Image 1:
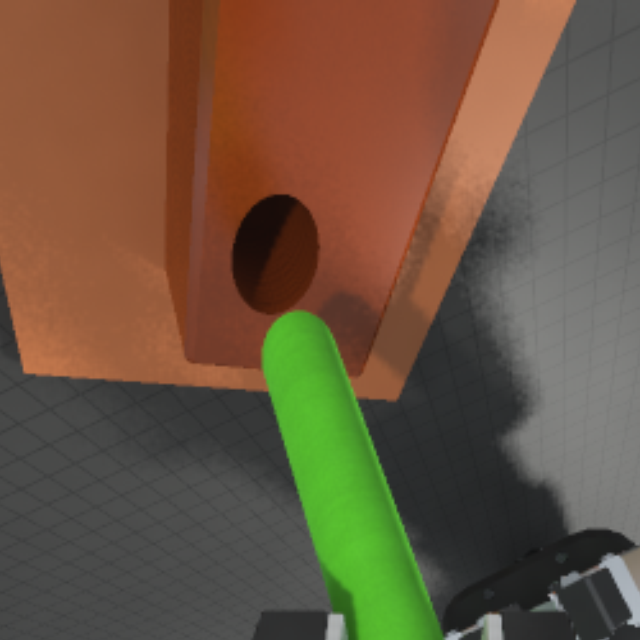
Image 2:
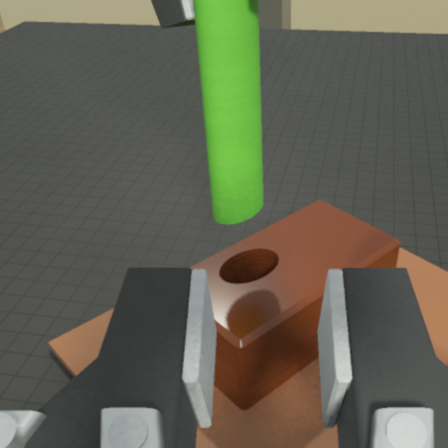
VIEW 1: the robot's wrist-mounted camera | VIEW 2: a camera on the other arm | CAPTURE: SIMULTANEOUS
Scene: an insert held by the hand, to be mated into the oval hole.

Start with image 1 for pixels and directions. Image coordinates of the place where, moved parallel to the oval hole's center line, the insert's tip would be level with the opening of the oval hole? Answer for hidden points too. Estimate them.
(271, 273)

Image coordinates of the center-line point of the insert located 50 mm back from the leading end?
(370, 576)

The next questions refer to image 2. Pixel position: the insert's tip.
(238, 207)

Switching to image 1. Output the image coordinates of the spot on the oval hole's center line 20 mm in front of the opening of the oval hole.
(297, 324)

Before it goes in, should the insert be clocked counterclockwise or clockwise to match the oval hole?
clockwise

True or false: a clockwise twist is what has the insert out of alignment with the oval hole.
False

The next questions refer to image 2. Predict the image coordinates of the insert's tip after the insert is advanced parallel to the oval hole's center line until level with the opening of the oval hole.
(242, 268)

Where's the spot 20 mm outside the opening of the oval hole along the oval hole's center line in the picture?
(247, 221)

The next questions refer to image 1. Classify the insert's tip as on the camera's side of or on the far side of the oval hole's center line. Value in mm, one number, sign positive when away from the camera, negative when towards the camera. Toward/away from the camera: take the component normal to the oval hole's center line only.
2.7

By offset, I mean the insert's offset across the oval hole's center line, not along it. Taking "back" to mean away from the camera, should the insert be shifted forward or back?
forward

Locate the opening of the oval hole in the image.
(276, 259)

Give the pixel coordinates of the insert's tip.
(300, 362)

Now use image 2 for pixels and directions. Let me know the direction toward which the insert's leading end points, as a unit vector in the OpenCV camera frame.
[0.02, 0.79, 0.61]

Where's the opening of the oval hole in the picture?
(249, 265)

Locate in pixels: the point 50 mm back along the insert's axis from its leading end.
(230, 63)

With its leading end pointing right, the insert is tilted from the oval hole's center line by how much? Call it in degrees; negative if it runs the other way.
0

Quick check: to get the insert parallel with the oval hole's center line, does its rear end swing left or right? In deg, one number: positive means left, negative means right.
0
